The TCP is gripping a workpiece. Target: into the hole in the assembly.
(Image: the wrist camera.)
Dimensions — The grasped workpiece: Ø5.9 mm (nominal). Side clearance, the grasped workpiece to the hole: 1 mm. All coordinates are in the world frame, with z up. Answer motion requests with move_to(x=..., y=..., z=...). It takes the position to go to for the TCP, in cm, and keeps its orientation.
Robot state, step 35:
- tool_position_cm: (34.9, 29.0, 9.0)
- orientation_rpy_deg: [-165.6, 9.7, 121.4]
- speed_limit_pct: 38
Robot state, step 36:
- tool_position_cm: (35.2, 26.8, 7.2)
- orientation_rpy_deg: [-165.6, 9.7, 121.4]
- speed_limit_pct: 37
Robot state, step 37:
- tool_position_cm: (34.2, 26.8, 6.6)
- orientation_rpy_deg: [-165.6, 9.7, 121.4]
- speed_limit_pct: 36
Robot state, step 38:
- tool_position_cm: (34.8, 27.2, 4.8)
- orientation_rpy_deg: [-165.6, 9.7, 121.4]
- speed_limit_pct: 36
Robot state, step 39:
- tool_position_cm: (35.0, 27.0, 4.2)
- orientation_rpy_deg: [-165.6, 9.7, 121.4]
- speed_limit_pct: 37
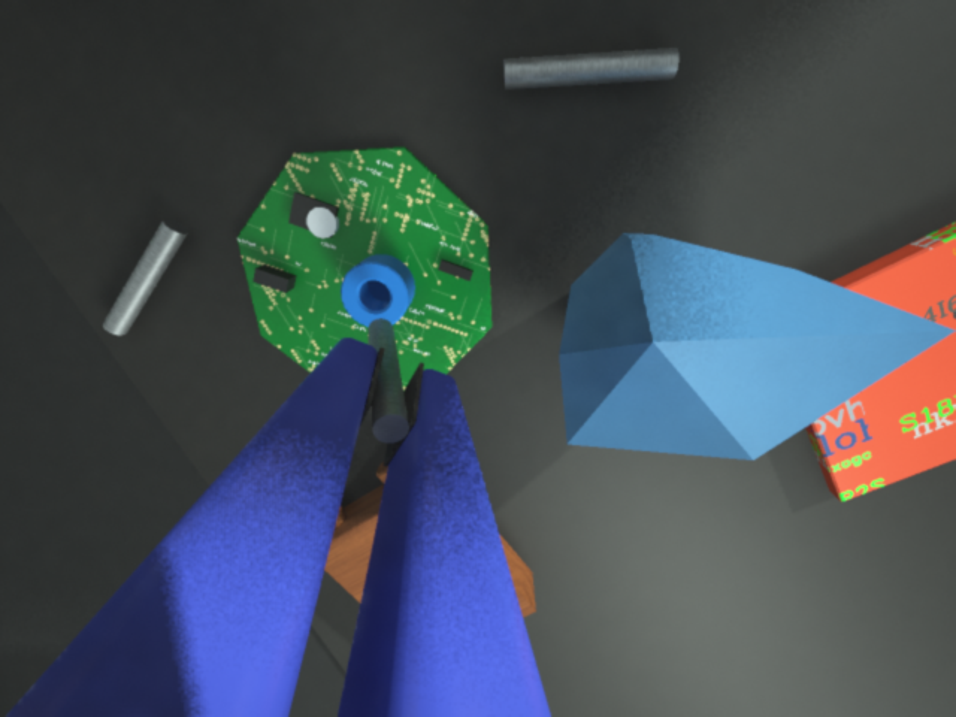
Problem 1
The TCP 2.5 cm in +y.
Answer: move_to(x=35.0, y=29.5, z=4.2)

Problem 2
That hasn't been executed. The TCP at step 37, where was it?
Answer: (34.2, 26.8, 6.6)

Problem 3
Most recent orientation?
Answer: [-165.6, 9.7, 121.4]

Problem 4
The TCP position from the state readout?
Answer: (35.0, 27.0, 4.2)
